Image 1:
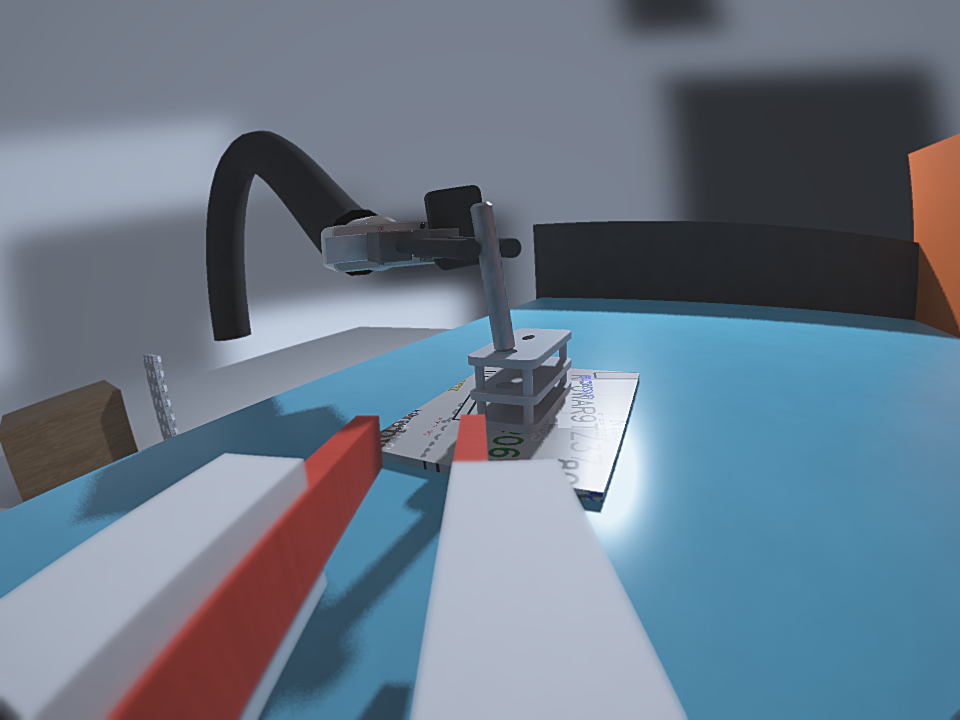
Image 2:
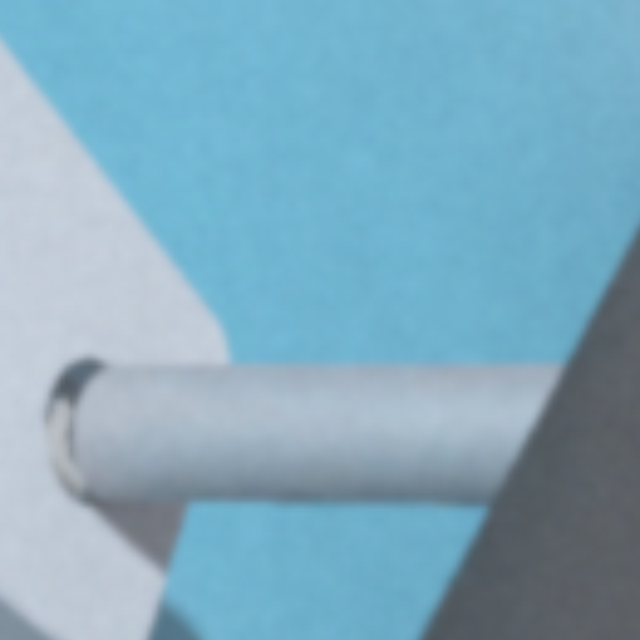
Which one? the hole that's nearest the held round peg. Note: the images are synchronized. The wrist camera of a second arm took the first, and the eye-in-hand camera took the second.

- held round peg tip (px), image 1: [505, 350]
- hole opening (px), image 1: [505, 351]
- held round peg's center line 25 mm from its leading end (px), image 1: [497, 302]
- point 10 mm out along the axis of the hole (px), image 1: [504, 332]
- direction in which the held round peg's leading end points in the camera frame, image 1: [0.17, 0.95, 0.25]
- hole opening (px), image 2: [95, 432]
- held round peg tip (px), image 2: [97, 432]
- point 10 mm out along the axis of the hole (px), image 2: [208, 419]
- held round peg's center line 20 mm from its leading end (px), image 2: [326, 434]
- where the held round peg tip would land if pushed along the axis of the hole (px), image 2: [91, 433]
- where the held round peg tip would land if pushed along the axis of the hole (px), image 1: [505, 351]
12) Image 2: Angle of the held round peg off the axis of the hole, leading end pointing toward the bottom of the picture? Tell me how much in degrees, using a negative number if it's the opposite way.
-6
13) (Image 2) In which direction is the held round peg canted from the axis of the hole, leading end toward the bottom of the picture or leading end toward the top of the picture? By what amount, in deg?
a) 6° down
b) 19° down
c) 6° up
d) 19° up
c
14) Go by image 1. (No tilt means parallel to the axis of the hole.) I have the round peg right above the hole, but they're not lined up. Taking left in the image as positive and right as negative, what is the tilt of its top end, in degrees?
6°
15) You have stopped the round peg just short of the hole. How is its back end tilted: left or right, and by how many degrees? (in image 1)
Left, 6°
